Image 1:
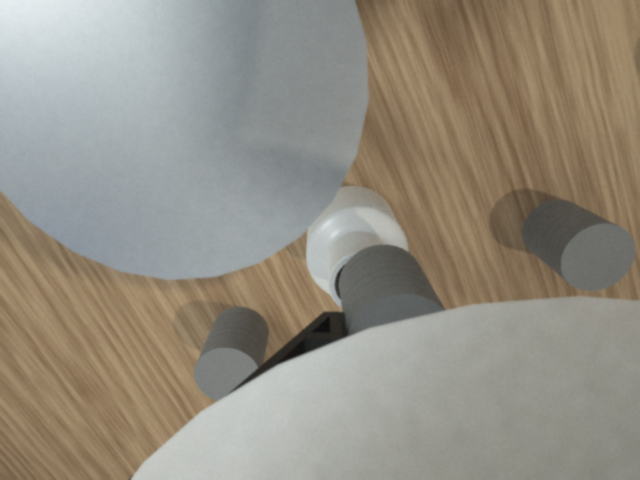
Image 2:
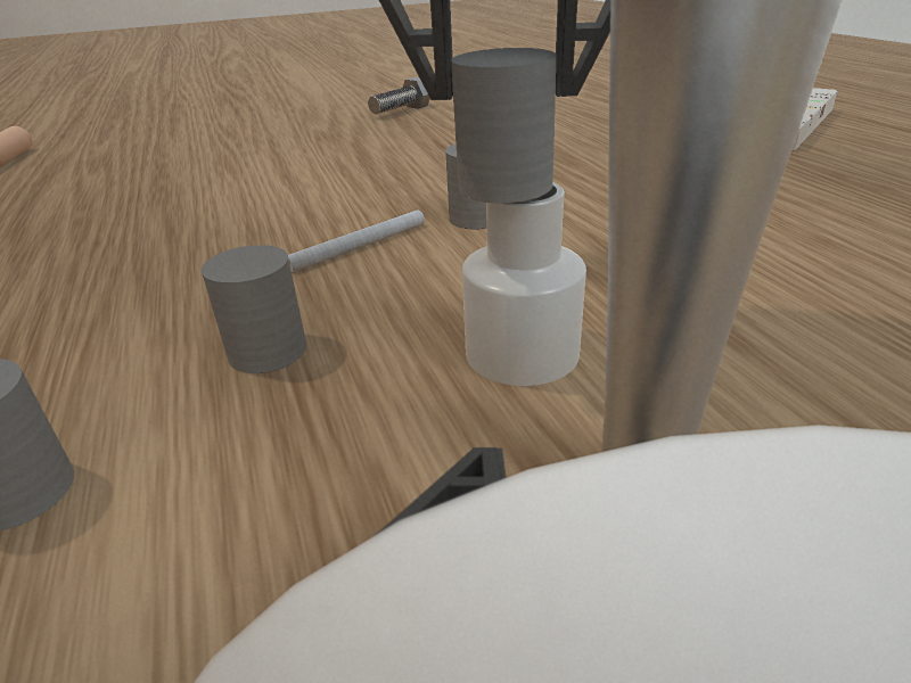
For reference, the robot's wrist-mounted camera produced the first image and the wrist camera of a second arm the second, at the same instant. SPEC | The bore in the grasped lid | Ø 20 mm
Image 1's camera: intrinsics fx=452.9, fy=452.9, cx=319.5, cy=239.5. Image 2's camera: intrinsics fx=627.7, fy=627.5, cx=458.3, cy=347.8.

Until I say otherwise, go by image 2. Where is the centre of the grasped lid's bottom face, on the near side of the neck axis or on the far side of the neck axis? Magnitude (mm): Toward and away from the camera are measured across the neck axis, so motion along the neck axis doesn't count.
0.9 mm to the near side

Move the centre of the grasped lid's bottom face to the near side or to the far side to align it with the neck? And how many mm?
0.9 mm to the far side

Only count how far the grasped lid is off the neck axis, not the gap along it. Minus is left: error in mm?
-4.9 mm

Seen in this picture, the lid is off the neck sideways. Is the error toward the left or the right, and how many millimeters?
Toward the left, 4.9 mm

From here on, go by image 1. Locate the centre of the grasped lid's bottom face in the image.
(381, 283)

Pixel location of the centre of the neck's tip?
(363, 284)

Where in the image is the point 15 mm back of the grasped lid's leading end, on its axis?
(389, 309)

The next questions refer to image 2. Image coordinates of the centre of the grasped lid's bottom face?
(505, 186)

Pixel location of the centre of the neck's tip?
(524, 190)

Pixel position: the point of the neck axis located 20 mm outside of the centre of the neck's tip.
(526, 107)

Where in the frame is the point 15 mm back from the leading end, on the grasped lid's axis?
(504, 124)

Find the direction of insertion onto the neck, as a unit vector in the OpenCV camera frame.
[0.04, 0.83, 0.56]

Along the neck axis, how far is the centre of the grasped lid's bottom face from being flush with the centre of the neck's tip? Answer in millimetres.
1.4 mm

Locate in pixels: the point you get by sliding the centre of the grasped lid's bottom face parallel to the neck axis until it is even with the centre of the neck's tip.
(505, 191)

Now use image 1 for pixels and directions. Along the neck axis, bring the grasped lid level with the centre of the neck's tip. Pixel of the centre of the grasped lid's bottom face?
(380, 281)
